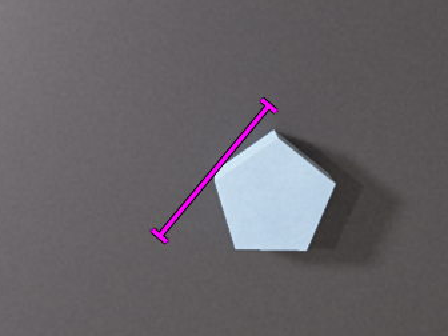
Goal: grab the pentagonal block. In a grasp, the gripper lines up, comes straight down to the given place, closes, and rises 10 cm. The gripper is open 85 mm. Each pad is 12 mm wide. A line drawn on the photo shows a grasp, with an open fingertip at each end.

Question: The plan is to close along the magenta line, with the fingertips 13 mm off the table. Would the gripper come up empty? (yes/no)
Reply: yes
